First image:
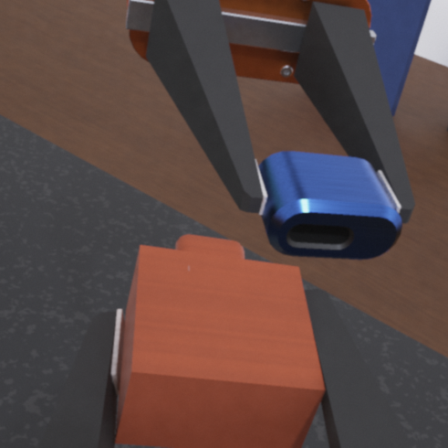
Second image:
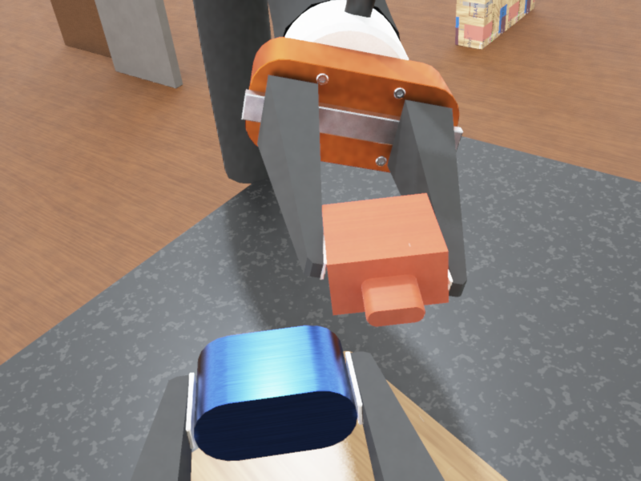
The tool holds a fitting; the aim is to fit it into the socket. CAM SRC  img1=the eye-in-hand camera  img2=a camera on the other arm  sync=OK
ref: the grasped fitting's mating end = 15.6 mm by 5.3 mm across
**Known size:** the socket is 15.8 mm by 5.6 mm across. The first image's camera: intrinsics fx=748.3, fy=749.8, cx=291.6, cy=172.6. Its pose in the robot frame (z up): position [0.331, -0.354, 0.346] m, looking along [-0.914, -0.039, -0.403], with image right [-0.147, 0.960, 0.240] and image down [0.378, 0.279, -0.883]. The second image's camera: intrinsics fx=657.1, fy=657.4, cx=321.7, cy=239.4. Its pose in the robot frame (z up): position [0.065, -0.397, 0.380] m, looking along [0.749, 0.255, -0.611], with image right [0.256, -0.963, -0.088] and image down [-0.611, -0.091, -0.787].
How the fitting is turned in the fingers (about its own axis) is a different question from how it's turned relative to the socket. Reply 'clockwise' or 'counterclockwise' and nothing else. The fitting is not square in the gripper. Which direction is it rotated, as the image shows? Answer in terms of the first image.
clockwise
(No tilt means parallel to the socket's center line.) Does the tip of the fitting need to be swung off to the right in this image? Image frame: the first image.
No.
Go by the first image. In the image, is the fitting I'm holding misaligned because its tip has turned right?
Yes
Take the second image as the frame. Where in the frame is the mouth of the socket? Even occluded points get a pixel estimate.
[288, 352]
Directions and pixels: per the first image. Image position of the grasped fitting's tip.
[209, 246]
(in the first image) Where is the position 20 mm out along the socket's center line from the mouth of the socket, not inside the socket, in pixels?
[341, 291]
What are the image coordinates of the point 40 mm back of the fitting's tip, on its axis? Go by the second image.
[378, 236]
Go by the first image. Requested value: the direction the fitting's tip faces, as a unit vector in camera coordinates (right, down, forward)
[-0.13, -0.53, 0.84]
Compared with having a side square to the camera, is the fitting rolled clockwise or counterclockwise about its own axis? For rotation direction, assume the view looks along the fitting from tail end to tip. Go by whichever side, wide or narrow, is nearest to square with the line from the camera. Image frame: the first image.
Clockwise
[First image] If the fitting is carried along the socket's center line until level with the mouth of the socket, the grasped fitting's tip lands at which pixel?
[206, 226]
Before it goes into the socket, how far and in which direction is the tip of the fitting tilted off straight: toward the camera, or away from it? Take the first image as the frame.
3° away from the camera
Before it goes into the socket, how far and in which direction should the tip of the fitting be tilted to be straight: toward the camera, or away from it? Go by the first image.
3° toward the camera
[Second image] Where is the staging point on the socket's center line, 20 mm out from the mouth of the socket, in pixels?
[282, 304]
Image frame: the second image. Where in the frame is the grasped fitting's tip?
[396, 316]
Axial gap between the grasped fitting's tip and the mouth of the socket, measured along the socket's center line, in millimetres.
7.3 mm
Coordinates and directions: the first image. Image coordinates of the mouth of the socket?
[320, 236]
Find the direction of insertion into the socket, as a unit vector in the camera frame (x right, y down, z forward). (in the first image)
[-0.21, -0.55, 0.81]
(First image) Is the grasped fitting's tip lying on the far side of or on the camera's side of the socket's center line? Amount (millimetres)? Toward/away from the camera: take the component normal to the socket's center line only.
Camera's side, 12.9 mm
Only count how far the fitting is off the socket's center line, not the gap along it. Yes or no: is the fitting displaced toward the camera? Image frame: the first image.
Yes
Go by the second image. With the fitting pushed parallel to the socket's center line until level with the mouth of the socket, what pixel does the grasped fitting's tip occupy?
[402, 334]
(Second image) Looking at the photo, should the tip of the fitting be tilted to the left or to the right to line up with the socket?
To the right.
